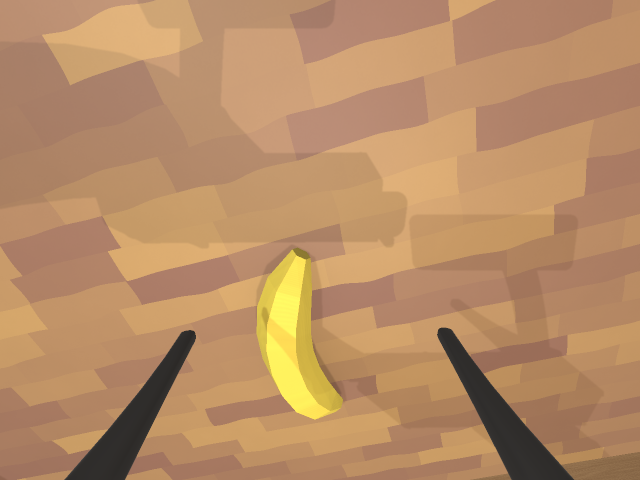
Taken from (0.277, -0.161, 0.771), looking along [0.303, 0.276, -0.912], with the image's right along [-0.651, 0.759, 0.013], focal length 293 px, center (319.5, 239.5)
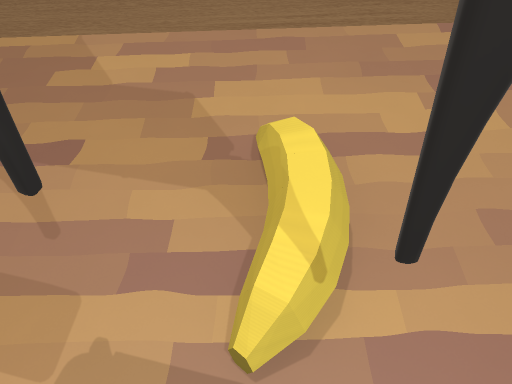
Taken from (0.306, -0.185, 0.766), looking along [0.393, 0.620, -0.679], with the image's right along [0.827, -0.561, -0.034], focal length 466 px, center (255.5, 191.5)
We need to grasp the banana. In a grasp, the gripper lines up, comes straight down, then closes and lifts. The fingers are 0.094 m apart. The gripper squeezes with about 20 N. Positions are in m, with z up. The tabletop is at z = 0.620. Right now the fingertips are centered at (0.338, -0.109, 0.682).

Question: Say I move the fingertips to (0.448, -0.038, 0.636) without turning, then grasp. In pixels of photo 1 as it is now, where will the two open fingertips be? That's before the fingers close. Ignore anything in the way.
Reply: (226, 431) and (358, 429)

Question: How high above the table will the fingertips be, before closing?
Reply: 0.016 m

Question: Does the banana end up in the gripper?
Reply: No.
